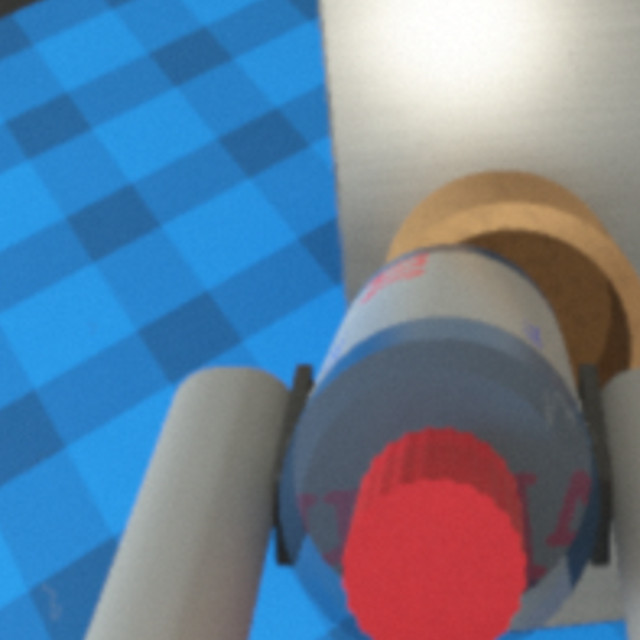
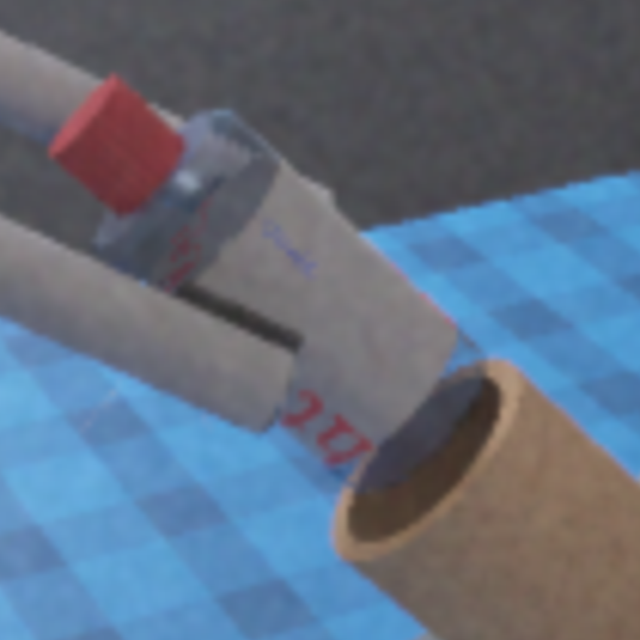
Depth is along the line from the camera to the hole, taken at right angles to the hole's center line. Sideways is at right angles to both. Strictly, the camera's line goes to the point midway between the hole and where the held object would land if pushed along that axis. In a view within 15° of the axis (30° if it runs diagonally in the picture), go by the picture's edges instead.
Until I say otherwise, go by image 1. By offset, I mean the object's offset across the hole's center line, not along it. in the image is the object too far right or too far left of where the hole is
too far left
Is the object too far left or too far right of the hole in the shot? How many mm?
Left, 7.2 mm
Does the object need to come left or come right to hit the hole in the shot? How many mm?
Right, 7.2 mm
